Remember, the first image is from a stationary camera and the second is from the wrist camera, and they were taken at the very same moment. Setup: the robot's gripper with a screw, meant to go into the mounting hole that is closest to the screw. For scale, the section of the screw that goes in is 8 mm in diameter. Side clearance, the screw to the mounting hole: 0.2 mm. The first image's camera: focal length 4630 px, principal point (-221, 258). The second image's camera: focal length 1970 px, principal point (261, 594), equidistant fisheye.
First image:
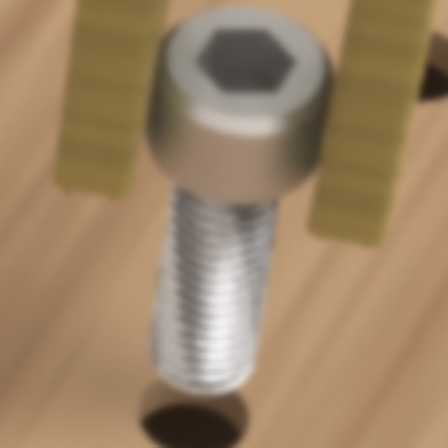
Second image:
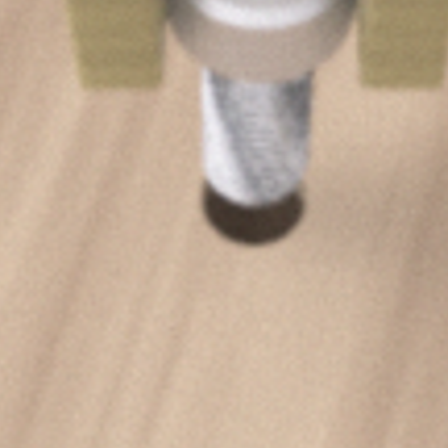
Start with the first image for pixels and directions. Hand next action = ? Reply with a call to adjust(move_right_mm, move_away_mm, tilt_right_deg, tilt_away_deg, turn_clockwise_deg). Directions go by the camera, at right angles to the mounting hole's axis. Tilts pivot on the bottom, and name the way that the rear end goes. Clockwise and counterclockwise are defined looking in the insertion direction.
adjust(0.1, 0.0, 0, 0, 0)
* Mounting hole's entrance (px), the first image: (193, 414)
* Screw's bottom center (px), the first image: (201, 356)
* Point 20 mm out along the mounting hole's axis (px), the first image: (221, 240)
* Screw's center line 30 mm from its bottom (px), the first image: (243, 79)
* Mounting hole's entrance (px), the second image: (254, 197)
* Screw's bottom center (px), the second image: (255, 159)
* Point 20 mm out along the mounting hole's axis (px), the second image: (255, 77)
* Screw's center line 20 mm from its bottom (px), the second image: (259, 29)
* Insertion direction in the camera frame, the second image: [-0.01, 0.23, 0.97]
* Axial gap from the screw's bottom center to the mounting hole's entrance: 0.0068 m
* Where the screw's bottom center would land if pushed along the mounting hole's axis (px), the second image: (255, 197)
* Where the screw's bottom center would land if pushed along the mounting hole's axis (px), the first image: (191, 414)
